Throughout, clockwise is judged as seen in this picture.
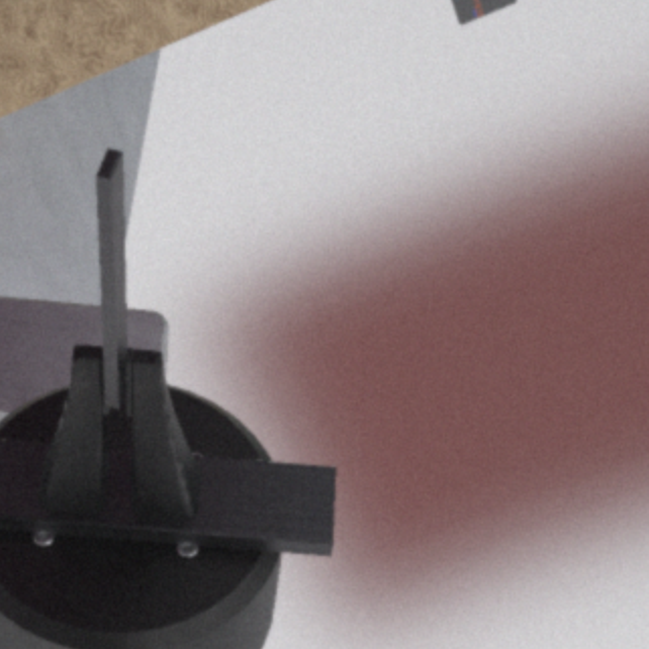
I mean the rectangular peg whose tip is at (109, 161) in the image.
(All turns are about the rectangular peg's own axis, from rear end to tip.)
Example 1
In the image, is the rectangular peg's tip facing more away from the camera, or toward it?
Toward
